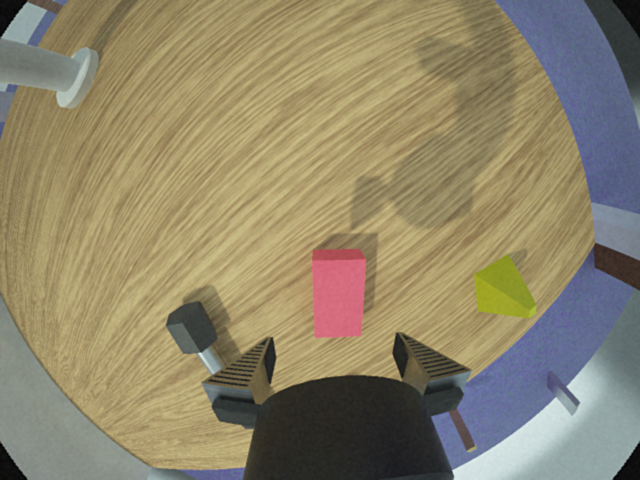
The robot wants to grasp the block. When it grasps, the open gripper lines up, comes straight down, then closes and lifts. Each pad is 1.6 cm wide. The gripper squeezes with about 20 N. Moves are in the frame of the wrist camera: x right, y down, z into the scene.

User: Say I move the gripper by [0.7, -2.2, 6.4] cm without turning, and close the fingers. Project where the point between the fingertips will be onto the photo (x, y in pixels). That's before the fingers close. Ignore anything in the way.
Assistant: [338, 286]

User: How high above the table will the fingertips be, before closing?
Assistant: 3.2 cm

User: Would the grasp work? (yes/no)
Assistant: no
